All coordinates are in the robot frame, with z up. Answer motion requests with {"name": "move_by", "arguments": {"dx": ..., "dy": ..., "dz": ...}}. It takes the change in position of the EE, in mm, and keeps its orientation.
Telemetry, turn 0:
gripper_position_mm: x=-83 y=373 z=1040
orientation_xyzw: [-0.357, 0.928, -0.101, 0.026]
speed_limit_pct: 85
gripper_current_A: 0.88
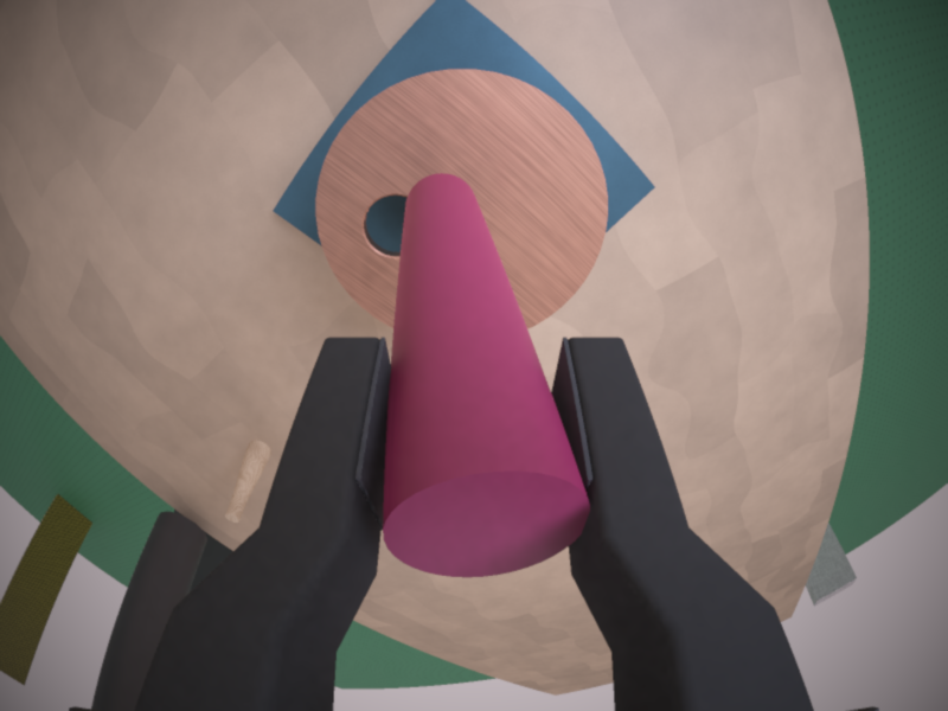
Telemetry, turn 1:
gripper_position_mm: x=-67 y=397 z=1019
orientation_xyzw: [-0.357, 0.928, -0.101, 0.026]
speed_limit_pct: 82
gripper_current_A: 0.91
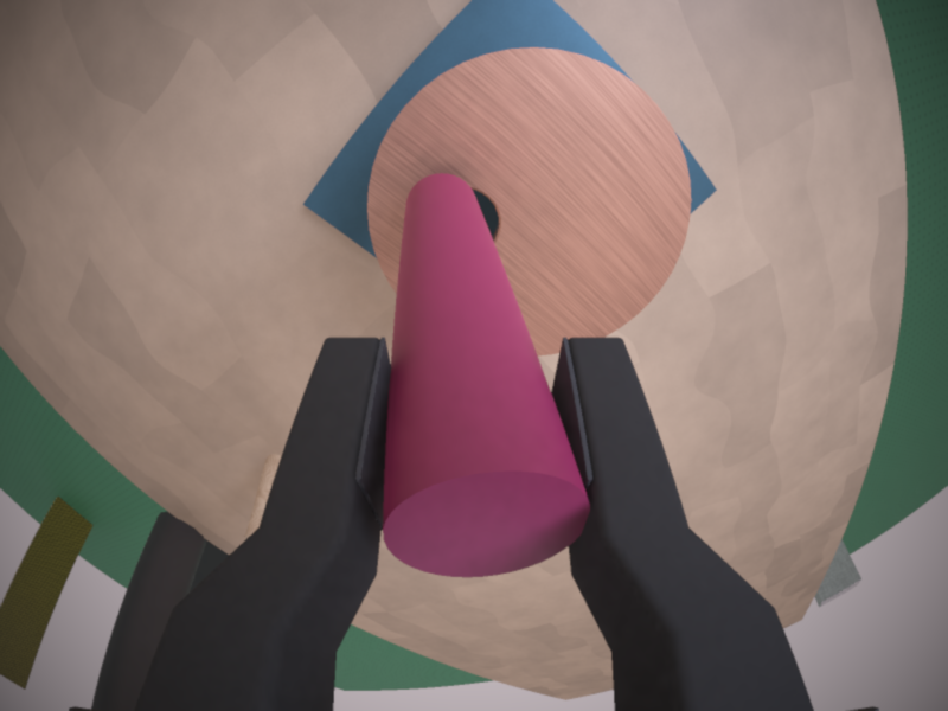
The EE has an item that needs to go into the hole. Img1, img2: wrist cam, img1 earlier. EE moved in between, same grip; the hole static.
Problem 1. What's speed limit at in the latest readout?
82%

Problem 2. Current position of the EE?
x=-67 y=397 z=1019
